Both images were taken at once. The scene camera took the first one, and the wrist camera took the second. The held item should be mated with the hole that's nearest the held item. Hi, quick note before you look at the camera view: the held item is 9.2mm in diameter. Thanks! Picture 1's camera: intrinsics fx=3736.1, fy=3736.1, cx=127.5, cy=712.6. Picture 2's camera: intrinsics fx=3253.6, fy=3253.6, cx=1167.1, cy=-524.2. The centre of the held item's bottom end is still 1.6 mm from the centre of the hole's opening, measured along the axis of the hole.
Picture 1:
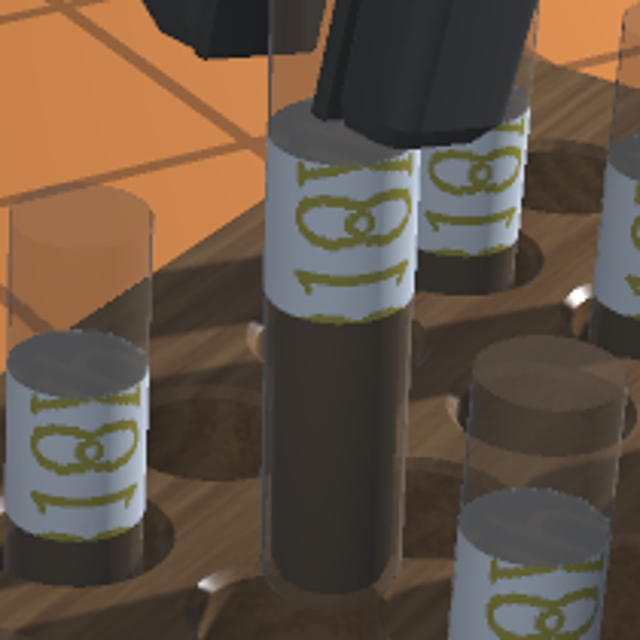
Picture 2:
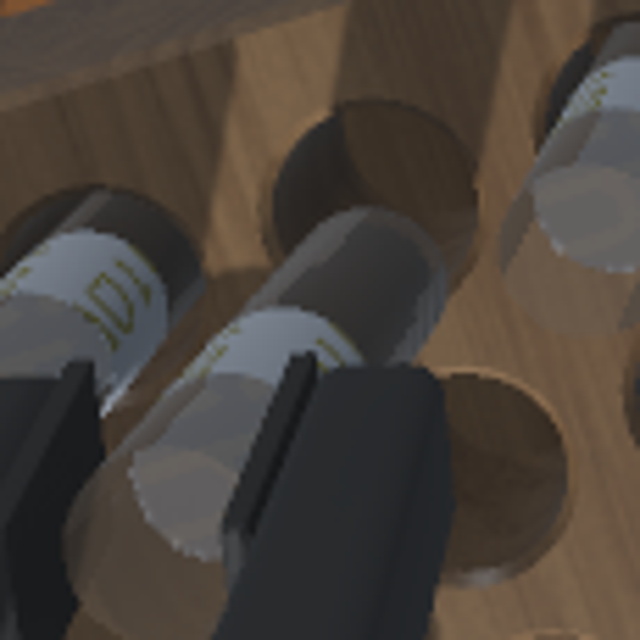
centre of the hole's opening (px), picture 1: (288, 615)
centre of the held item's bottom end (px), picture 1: (330, 574)
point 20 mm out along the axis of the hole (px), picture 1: (305, 342)
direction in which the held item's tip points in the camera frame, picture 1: [0.01, 0.81, 0.59]
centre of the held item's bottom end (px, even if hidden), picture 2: (372, 281)
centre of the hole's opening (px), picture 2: (373, 211)
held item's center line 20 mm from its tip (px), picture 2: (288, 388)
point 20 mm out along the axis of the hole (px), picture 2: (290, 326)
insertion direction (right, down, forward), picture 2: [-0.03, -0.08, 1.00]
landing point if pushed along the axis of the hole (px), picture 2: (378, 272)
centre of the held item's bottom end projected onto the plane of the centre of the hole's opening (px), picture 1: (328, 595)

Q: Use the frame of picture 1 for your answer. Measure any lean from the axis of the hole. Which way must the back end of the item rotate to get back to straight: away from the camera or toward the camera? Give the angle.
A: Away from the camera, 2°

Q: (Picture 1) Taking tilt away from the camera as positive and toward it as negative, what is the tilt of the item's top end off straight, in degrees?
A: -2°

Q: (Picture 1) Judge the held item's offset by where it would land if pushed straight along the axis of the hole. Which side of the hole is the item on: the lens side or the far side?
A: the far side

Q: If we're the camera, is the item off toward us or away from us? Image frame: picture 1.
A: away from us
